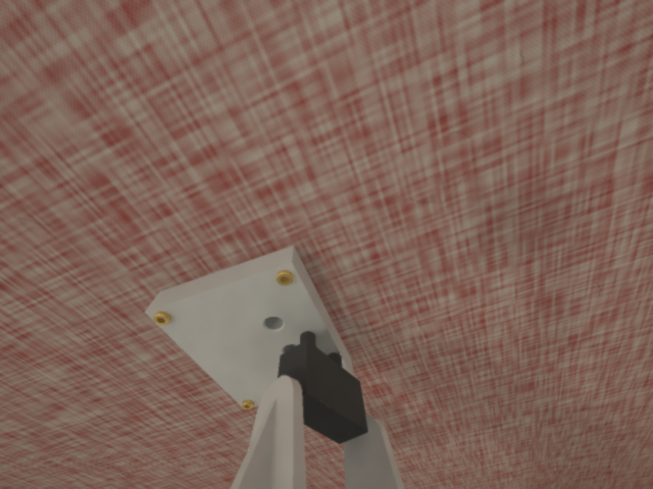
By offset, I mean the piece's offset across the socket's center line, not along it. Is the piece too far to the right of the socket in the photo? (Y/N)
Y
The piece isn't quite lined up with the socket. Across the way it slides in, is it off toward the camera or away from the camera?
away
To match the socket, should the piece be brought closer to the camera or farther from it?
Closer
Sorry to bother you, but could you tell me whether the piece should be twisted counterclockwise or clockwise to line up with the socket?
Clockwise
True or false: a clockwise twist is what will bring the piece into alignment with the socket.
True
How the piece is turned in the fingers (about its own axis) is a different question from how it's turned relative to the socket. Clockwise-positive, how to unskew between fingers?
-9°
